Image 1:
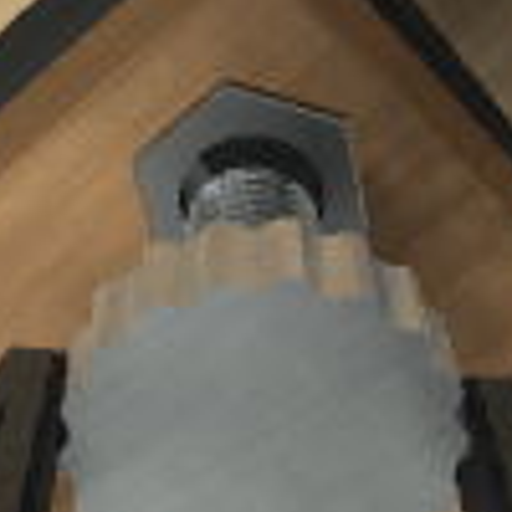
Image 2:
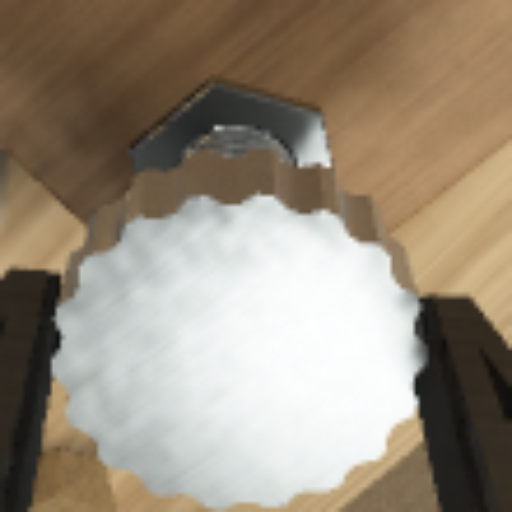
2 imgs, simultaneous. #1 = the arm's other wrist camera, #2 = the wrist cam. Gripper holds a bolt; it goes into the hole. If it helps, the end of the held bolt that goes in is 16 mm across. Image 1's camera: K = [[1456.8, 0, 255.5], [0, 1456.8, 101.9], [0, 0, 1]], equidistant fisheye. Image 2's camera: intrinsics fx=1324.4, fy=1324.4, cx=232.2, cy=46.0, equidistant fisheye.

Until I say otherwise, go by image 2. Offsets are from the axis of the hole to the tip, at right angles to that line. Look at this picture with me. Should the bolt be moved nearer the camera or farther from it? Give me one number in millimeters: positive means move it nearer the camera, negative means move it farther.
-1.8 mm
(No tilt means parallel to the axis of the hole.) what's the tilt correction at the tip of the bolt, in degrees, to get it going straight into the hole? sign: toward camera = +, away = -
+2.6°
